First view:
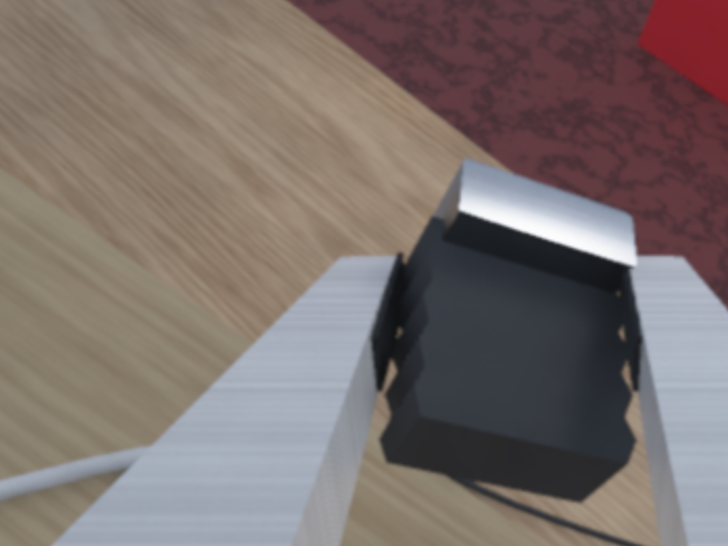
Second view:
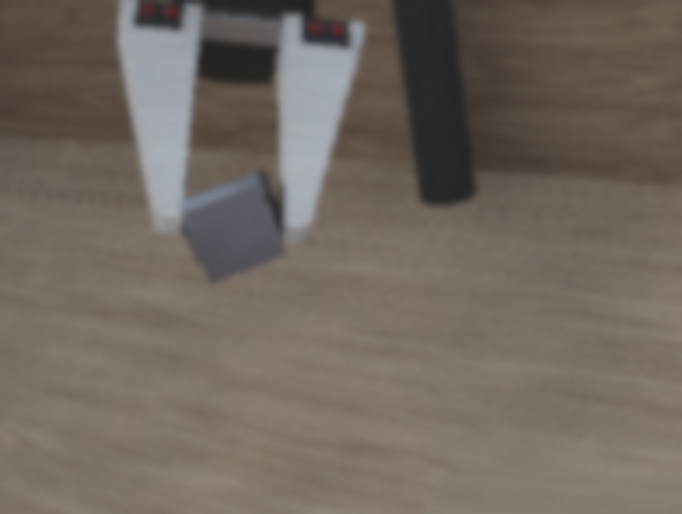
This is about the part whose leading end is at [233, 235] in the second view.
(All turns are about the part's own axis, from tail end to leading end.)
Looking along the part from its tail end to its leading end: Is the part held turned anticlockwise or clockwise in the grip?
clockwise
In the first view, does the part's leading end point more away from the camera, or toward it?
away
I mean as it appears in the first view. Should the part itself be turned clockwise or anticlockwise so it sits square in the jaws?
anticlockwise
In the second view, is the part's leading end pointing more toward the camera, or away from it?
toward
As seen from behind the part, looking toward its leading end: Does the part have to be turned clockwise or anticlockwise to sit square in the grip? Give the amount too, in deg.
anticlockwise, 25.7°
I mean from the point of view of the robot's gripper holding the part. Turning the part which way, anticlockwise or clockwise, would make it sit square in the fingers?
anticlockwise
